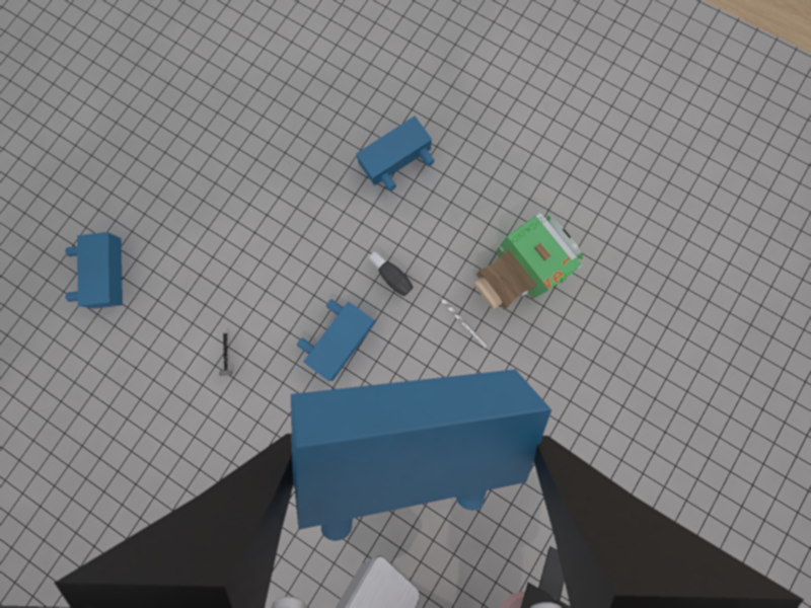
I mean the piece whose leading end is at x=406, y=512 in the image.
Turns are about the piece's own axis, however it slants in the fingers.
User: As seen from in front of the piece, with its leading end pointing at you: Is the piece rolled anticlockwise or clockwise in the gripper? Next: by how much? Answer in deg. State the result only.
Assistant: clockwise, 19 degrees
